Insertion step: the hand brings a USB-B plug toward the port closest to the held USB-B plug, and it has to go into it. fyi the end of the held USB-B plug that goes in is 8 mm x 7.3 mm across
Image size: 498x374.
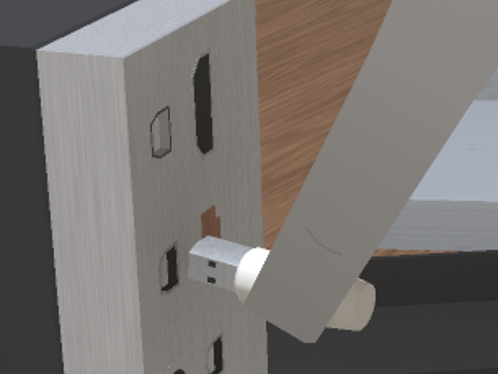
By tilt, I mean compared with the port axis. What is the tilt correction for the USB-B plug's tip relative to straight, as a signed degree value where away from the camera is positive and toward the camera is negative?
-5°
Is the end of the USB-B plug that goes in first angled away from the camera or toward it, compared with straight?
away
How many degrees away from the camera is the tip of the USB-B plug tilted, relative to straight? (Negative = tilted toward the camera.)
5°
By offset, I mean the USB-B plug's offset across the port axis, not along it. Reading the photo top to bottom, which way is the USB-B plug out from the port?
Toward the top
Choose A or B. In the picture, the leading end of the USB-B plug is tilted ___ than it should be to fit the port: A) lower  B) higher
B
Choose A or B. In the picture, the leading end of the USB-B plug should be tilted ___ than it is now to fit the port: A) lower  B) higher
A
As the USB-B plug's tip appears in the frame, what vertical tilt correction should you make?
Tip tilted down
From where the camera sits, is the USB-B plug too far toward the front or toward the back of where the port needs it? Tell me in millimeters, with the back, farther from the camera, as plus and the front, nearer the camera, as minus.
+5 mm
